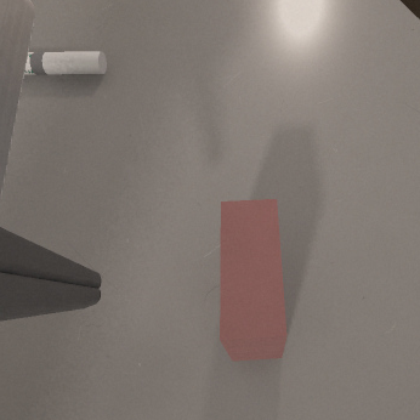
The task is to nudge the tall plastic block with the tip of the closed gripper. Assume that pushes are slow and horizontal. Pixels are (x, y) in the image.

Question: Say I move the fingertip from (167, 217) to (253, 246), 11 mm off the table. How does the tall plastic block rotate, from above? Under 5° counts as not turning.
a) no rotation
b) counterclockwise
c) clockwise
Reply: c
